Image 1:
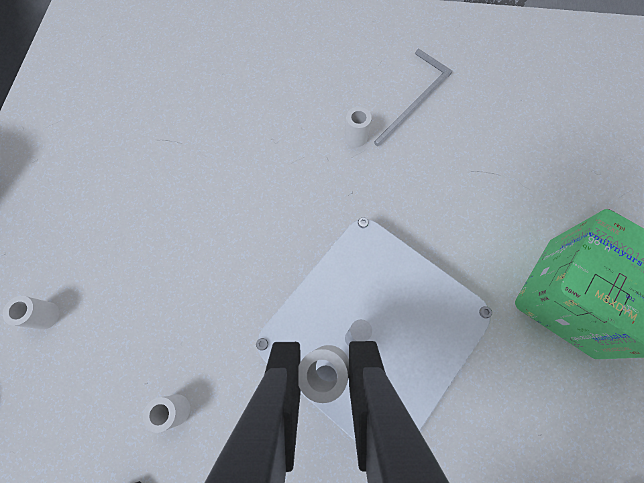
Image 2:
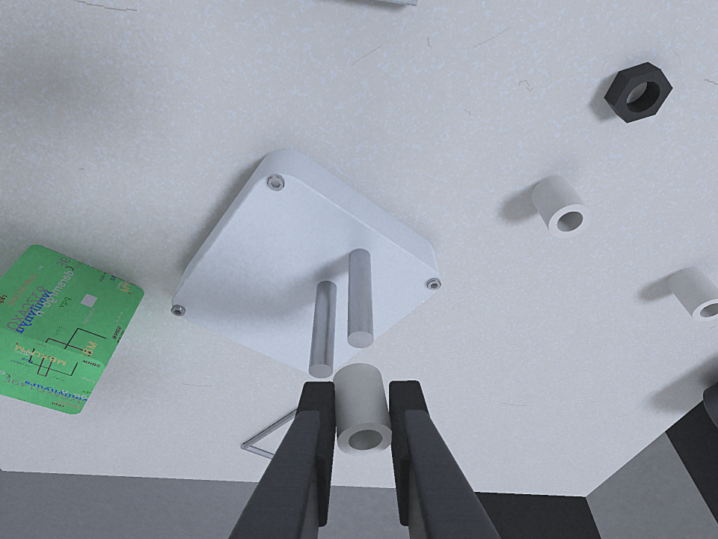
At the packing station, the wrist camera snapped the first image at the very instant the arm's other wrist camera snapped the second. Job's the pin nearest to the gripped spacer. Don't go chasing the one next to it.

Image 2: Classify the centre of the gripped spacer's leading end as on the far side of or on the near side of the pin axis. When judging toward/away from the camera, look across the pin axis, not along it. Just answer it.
far side
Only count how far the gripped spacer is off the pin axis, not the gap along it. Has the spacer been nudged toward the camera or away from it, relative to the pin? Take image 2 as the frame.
Away from it
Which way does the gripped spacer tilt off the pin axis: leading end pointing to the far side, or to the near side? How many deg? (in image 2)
7 degrees to the far side
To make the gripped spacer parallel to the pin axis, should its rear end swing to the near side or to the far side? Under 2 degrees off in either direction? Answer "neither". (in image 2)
far side
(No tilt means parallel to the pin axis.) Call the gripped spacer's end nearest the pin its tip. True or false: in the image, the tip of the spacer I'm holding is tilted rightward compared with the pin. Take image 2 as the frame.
False
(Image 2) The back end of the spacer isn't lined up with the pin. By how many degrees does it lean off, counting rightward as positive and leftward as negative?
+6°
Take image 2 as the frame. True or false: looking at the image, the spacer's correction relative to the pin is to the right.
True
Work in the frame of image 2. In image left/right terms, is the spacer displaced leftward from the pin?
Yes
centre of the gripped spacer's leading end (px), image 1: (328, 367)
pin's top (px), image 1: (325, 377)
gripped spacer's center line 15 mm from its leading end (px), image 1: (324, 373)
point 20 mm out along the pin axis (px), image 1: (325, 378)
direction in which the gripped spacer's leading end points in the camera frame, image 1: [0.12, 0.21, 0.97]
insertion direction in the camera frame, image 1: [0.01, 0.32, 0.95]
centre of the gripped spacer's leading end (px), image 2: (357, 379)
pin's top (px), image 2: (360, 340)
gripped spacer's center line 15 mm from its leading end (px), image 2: (362, 419)
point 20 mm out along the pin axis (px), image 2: (360, 392)
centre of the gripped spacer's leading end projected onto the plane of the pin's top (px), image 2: (357, 346)
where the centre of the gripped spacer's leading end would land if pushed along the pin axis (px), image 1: (328, 367)
